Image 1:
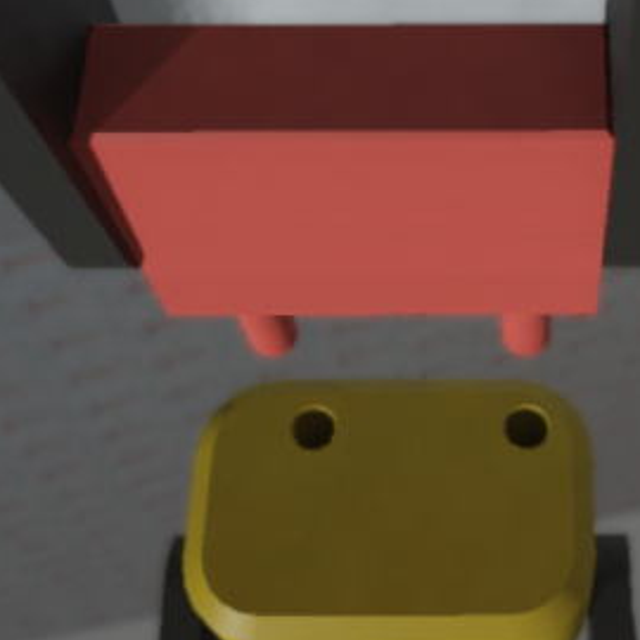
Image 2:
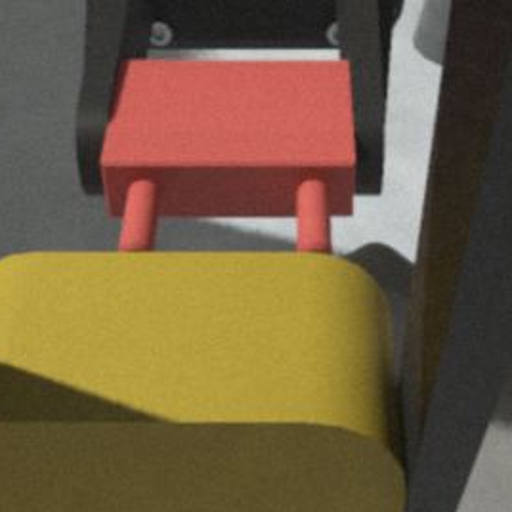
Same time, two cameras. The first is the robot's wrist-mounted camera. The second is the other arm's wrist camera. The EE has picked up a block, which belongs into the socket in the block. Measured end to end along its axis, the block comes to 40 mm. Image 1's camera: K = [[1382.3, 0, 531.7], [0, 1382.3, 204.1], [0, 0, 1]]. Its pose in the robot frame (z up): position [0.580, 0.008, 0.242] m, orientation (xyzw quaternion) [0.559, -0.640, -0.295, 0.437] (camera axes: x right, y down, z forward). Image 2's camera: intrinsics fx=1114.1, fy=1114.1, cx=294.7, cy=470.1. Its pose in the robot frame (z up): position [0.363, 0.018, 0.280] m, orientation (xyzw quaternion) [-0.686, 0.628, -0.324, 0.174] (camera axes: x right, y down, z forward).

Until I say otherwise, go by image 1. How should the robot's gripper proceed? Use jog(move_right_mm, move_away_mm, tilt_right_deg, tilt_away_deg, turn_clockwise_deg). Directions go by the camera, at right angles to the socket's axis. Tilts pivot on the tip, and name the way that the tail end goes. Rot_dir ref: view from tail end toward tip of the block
jog(0.0, 0.0, 0, 0, 0)
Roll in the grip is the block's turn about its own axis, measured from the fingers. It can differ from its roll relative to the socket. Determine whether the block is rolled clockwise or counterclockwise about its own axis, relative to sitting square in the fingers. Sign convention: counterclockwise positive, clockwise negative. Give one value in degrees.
0
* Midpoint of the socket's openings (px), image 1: (420, 427)
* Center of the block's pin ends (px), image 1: (401, 336)
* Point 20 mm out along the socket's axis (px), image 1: (404, 354)
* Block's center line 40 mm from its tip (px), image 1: (344, 80)
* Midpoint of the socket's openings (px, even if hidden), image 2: (215, 400)
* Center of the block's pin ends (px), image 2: (225, 259)
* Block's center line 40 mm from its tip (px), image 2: (235, 87)
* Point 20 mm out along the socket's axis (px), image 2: (223, 280)
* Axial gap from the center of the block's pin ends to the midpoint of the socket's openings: 24.1 mm
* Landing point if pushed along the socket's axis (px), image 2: (215, 400)
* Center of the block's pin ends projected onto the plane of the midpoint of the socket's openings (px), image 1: (420, 427)
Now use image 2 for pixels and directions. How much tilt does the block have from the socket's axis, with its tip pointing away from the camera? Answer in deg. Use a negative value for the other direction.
0
